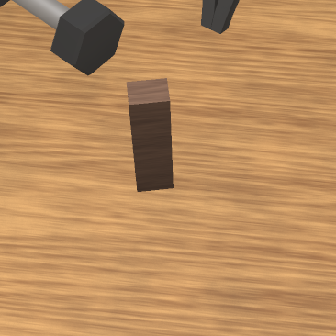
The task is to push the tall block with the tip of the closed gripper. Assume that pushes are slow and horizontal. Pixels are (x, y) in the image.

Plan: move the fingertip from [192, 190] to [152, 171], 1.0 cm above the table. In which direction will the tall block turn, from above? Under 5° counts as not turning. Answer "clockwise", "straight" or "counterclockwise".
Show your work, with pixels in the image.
In the image, it goes mostly left.
The center of mass is at [151, 138]. Projected to the push's height, it's at [153, 172].
The push's line passes through the center of mass.
Pushing left, through the center of mass, slides it with almost no turn.
Answer: straight
